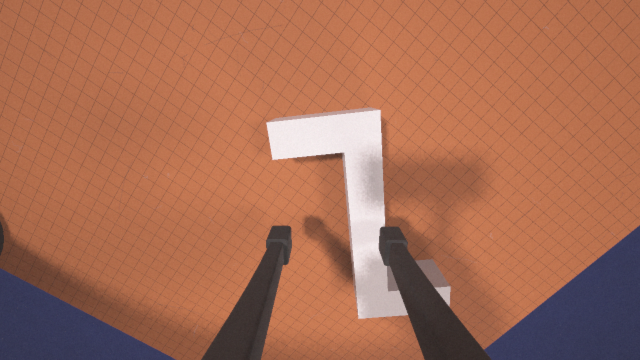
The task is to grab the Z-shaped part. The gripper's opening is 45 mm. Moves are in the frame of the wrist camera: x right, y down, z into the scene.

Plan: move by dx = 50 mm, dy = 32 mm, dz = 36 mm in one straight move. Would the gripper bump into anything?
Yes

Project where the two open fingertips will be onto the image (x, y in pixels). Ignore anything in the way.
[374, 274] and [443, 275]
